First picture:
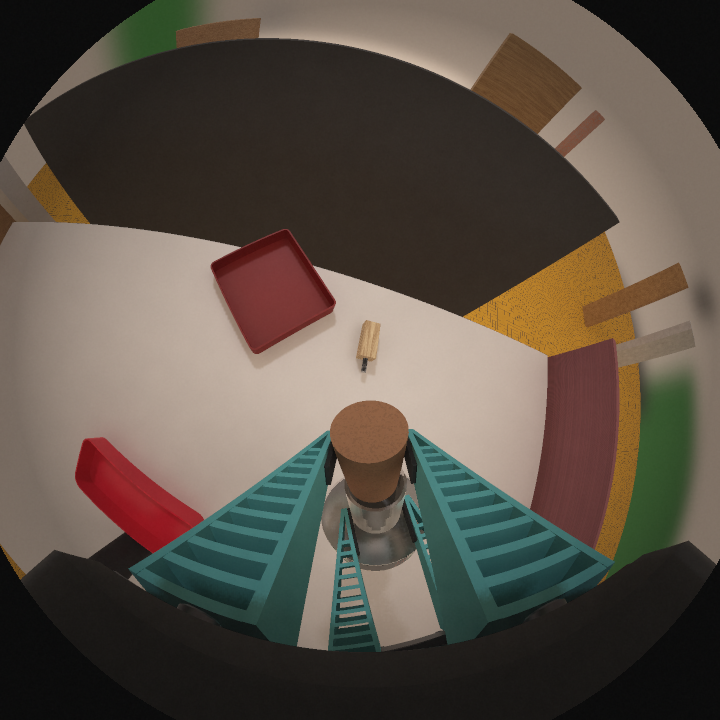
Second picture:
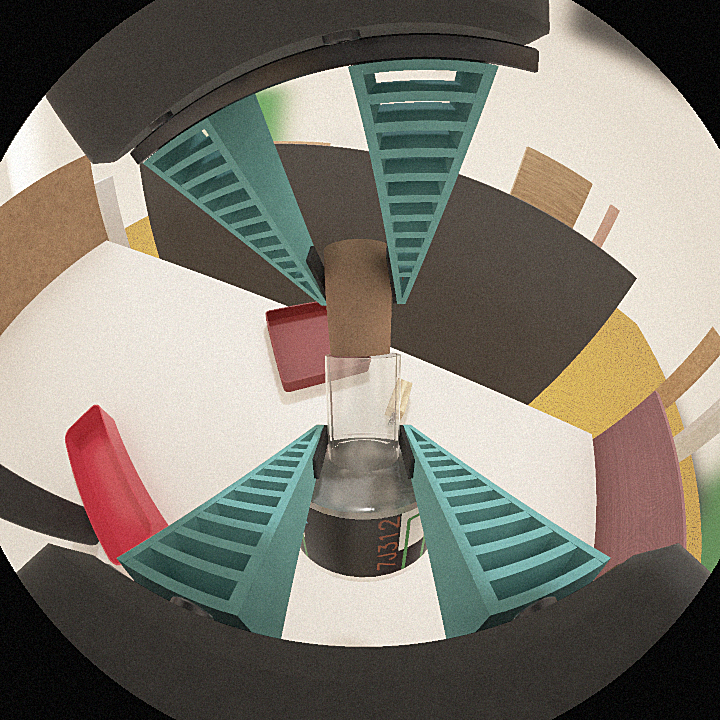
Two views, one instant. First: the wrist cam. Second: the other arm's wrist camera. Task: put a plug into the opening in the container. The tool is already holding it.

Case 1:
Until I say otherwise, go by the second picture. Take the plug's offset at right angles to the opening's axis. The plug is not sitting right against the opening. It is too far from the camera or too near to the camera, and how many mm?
Too far from the camera, by 2 mm.
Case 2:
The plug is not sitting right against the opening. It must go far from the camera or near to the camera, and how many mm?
Near to the camera, by 2 mm.
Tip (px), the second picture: (360, 353)
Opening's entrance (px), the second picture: (362, 354)
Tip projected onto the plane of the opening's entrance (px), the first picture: (372, 480)
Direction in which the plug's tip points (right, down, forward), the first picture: [0.06, 0.80, 0.59]
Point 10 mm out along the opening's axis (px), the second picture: (362, 329)
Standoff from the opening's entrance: 0 mm
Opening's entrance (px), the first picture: (375, 482)
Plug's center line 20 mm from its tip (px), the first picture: (371, 460)
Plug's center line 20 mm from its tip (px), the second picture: (359, 303)
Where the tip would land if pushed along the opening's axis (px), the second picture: (360, 354)
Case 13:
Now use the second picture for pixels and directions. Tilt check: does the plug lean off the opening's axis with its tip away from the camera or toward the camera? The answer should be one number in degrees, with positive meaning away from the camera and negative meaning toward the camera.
0
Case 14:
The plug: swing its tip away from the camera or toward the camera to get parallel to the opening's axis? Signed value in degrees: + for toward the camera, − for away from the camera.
0
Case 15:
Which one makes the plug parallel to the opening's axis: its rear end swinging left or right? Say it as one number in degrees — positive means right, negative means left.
1
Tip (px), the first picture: (372, 480)
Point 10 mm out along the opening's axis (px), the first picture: (375, 473)
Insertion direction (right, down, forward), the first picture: [0.04, 0.81, 0.59]
